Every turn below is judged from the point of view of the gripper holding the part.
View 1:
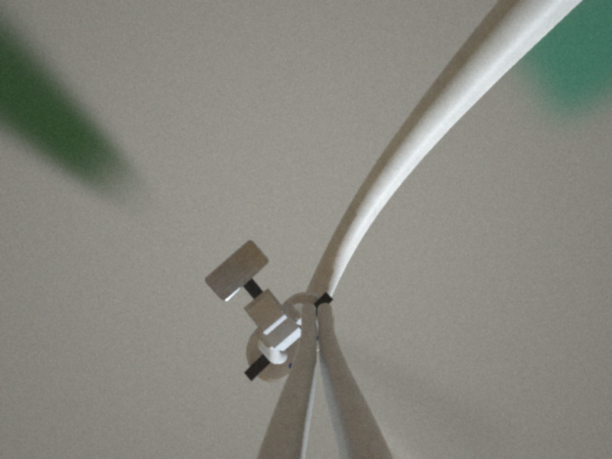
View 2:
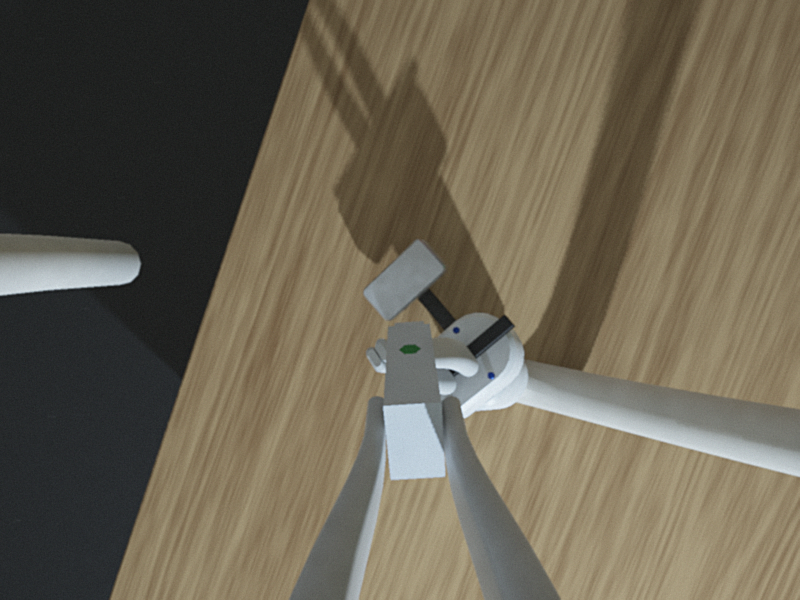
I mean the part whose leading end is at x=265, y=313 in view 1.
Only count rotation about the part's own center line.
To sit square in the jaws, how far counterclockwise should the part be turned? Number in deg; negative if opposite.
-4
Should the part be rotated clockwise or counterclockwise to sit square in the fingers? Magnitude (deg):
clockwise, 4°
